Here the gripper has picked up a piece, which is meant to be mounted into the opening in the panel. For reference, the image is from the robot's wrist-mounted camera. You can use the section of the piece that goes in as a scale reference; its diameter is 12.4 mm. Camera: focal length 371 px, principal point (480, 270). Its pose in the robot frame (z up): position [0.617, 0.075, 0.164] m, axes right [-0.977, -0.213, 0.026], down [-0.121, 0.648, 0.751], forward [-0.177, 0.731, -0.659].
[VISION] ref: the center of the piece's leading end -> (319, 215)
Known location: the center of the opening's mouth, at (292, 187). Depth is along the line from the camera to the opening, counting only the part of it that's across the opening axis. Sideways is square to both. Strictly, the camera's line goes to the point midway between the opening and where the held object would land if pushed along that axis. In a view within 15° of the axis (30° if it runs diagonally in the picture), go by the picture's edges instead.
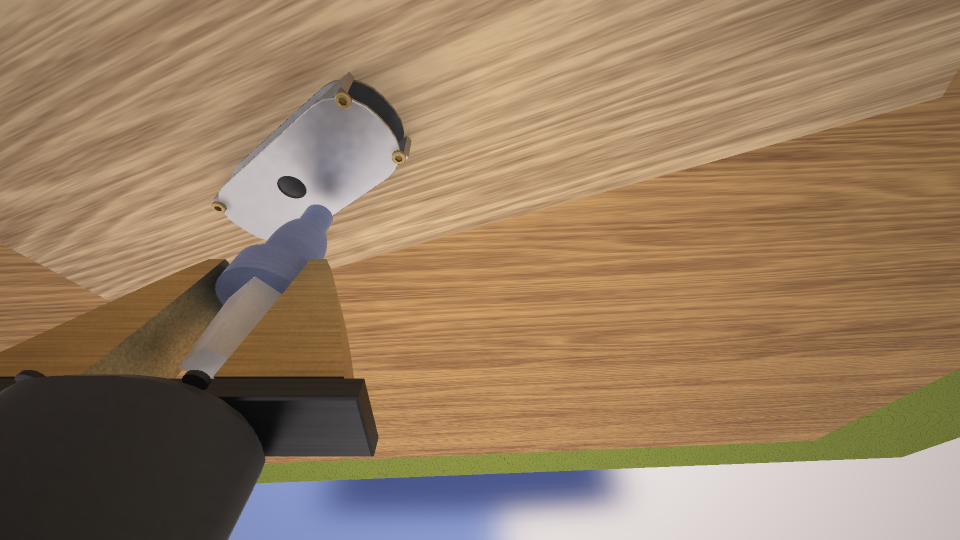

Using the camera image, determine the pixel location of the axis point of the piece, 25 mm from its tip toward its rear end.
(299, 246)

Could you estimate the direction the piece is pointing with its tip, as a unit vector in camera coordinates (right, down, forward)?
[0.01, -0.64, 0.77]

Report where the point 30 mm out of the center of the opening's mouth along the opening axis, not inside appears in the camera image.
(269, 231)

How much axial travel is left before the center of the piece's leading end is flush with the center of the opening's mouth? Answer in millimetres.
10.2 mm

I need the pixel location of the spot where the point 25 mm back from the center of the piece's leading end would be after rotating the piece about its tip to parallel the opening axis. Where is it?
(304, 254)

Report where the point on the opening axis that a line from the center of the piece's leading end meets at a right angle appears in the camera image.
(285, 201)

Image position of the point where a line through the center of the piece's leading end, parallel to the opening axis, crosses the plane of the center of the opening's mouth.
(325, 201)

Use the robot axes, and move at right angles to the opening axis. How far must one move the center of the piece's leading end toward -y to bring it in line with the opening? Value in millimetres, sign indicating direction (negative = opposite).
5.7

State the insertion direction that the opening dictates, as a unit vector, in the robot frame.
[0.00, 0.00, -1.00]

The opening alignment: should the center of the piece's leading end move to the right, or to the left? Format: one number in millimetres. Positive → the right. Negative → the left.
-15.4

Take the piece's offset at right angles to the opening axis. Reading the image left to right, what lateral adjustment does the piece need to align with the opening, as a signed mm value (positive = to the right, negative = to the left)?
-15.4 mm

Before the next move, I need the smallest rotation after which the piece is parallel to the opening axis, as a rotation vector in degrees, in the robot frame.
[-9, -4, 0]

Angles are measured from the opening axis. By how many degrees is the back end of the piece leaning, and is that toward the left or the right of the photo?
7°, toward the left.

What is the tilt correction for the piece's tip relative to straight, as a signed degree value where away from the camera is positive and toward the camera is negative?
-6°

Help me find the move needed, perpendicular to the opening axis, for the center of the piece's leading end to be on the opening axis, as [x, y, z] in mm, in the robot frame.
[14.3, -5.7, 0.0]
